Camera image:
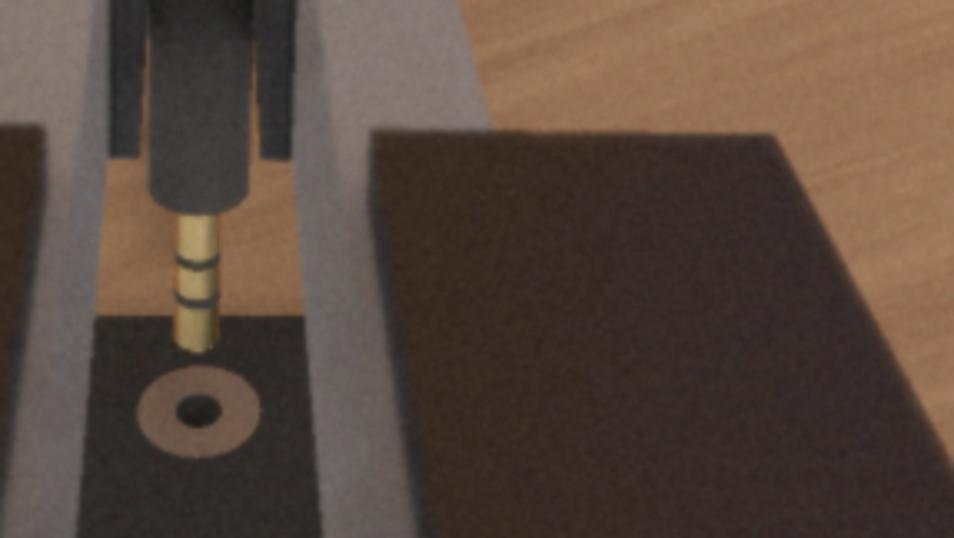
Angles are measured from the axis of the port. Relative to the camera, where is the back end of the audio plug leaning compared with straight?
Away from the camera

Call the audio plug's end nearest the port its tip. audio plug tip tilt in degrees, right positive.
-2
